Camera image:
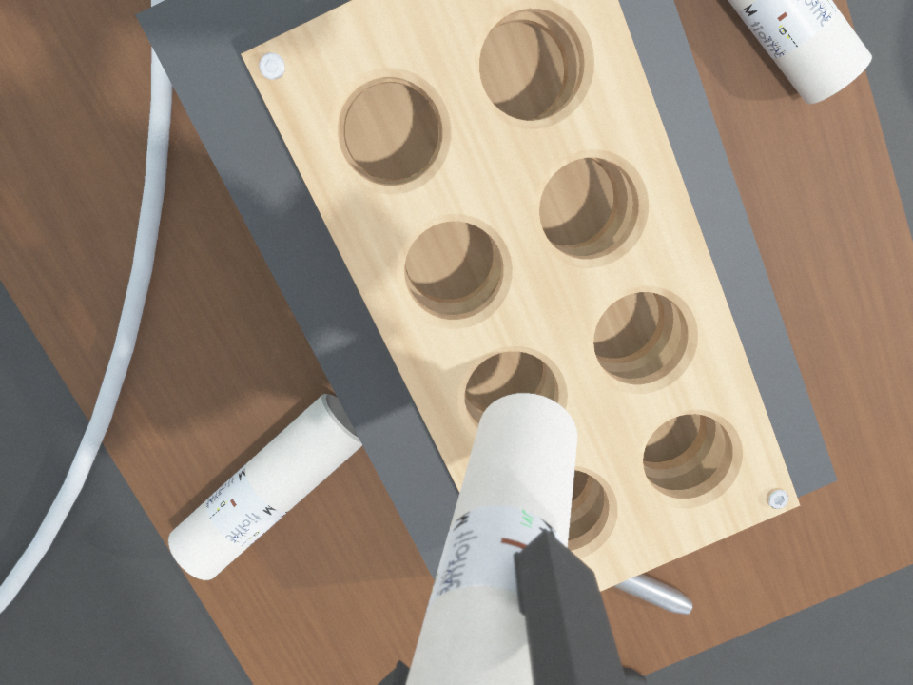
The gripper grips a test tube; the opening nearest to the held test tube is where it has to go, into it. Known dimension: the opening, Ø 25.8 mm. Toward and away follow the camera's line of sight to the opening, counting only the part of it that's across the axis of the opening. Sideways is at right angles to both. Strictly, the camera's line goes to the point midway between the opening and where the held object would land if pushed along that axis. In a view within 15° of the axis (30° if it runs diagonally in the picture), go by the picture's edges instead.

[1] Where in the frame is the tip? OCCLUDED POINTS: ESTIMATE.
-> [527, 432]
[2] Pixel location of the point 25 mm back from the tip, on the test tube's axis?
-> [515, 500]
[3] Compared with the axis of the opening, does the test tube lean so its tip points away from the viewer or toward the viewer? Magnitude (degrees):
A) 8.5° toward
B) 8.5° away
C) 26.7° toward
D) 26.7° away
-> A
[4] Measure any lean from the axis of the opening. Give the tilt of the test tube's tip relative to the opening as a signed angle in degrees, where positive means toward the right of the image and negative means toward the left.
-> +18.6°
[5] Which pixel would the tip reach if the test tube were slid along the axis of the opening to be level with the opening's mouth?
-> [515, 401]
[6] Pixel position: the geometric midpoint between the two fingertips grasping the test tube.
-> [479, 628]
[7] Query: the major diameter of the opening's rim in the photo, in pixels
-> 96
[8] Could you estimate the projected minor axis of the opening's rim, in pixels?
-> 89
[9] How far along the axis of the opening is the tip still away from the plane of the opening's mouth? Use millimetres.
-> 22.5 mm
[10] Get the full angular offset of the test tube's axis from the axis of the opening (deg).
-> 20.4
